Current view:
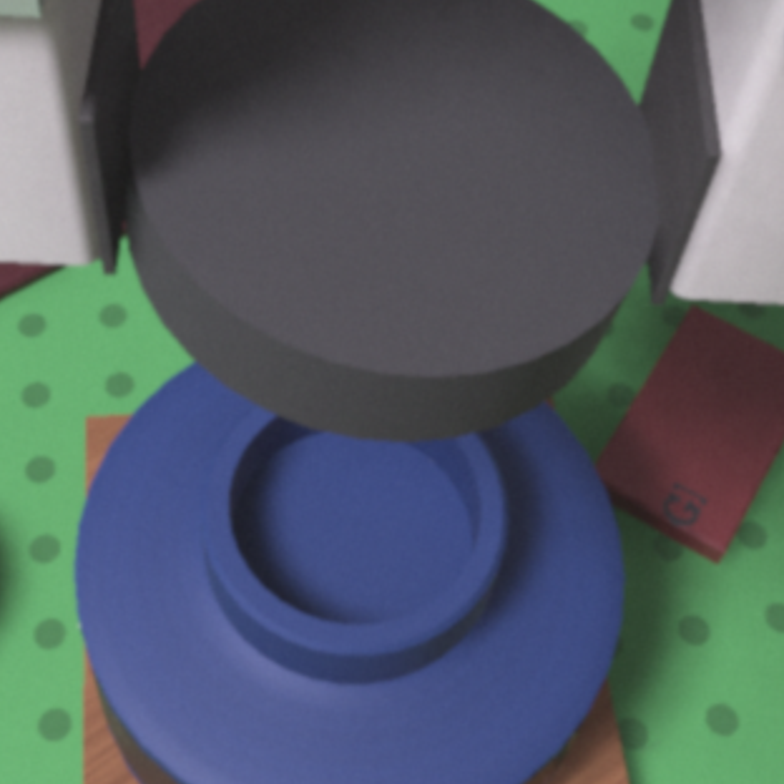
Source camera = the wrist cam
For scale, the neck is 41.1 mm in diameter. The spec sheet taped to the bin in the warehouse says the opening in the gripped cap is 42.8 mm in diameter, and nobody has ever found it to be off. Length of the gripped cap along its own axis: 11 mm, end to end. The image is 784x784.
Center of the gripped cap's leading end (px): (377, 218)
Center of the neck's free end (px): (355, 502)
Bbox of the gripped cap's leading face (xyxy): [126, 32, 621, 441]
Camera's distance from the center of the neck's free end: 20.4 cm
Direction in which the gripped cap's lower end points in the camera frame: [-0.14, 0.57, 0.81]
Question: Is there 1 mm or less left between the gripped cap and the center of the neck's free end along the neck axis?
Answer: No
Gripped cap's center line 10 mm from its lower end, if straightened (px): (384, 151)
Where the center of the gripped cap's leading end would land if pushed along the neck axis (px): (346, 536)
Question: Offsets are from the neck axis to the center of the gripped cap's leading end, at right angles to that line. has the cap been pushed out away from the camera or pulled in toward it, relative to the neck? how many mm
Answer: pulled in toward the camera, 4.9 mm
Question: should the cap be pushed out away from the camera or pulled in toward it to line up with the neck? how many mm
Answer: pushed out away from the camera, 4.9 mm
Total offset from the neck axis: 4.9 mm
